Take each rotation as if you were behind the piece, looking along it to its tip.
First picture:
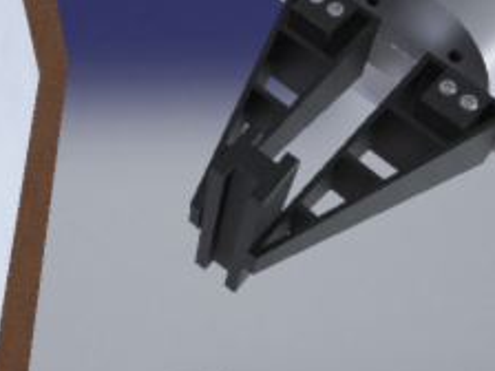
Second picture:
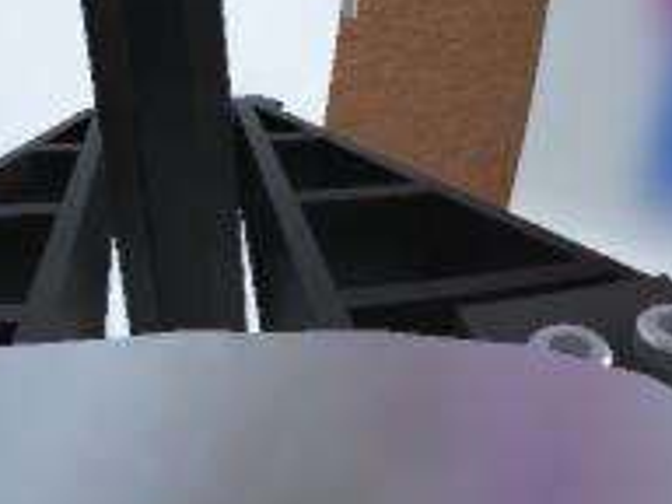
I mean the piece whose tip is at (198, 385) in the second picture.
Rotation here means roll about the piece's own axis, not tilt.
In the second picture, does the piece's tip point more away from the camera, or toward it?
away
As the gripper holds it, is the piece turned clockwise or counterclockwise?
clockwise
